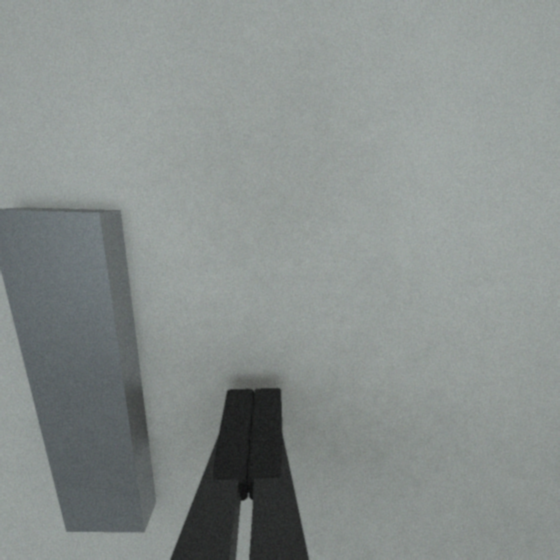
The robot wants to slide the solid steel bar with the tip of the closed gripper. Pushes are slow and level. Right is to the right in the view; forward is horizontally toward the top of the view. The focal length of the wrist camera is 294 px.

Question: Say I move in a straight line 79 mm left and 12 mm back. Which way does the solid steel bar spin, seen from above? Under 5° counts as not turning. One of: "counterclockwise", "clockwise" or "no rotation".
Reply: clockwise

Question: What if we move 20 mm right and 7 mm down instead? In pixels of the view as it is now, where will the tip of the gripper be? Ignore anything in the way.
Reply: (306, 384)

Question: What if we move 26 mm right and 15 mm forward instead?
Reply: (323, 361)

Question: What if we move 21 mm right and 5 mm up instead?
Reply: (311, 404)
